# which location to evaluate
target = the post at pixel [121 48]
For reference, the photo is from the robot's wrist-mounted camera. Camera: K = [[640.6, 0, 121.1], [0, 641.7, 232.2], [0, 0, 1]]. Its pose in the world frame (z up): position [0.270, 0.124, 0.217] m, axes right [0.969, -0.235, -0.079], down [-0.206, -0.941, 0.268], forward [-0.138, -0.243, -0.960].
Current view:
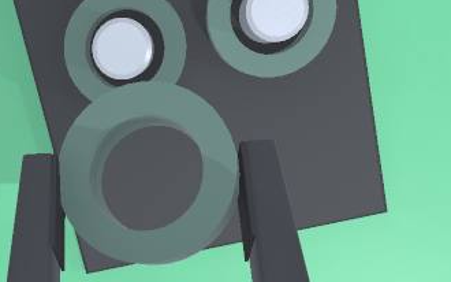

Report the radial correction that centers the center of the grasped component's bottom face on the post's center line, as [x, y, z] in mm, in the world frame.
[-3.7, 24.9, 0.0]
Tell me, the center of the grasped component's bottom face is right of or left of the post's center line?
right
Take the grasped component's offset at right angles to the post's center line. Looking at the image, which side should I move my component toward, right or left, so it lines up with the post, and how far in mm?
Left, 9.4 mm
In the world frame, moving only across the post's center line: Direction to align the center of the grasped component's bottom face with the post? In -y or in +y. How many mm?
+y, 24.9 mm
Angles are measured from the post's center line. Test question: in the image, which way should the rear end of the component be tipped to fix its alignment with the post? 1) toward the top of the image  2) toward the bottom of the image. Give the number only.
2
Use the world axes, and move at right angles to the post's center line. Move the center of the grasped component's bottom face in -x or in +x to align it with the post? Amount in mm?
-x, 3.7 mm
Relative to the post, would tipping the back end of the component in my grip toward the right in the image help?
Yes
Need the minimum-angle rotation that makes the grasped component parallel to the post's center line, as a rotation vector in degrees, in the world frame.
[21, 5, 0]
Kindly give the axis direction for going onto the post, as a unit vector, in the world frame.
[0.00, 0.00, -1.00]
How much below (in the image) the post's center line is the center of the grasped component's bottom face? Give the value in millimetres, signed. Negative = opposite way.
23.4
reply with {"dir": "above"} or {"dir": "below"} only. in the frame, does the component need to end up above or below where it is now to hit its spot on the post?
{"dir": "above"}
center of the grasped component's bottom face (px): (154, 179)
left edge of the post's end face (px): (96, 49)
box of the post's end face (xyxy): [96, 22, 146, 74]
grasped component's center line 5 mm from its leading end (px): (148, 175)
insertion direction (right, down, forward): [0.08, -0.27, 0.96]
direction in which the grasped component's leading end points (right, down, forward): [0.24, 0.08, 0.97]
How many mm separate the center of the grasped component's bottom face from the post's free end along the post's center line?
Unclear when looking along the axis: roughly 38 to 55 mm. A side view would settle it.
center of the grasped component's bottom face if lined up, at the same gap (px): (102, 47)
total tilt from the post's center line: 22 degrees
